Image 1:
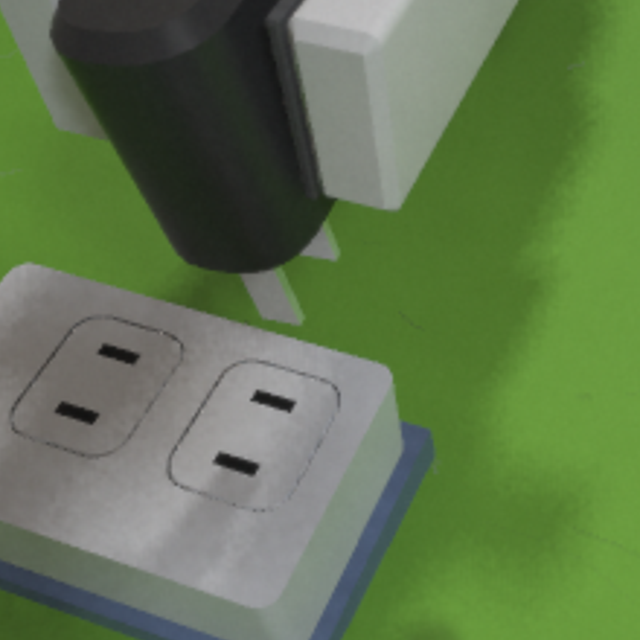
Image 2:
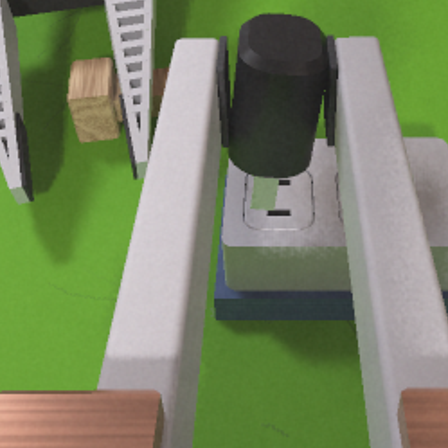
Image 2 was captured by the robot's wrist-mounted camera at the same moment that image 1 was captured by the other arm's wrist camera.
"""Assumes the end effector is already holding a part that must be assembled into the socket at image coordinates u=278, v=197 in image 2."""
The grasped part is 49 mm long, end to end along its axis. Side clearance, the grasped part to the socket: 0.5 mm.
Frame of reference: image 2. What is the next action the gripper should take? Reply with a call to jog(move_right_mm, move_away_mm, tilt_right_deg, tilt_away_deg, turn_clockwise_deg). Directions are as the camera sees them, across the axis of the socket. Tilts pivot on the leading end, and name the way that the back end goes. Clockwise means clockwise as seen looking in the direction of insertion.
jog(4.7, 15.5, -7, -3, 1)
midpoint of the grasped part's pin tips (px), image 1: (302, 287)
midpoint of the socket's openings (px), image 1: (255, 431)
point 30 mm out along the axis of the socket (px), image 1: (203, 299)
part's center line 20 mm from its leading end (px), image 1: (254, 180)
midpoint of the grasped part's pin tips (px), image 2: (262, 192)
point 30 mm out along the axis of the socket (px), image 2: (278, 121)
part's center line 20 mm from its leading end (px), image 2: (270, 133)
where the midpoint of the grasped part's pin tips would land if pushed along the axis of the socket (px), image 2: (263, 237)
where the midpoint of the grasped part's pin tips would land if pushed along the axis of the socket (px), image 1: (322, 365)
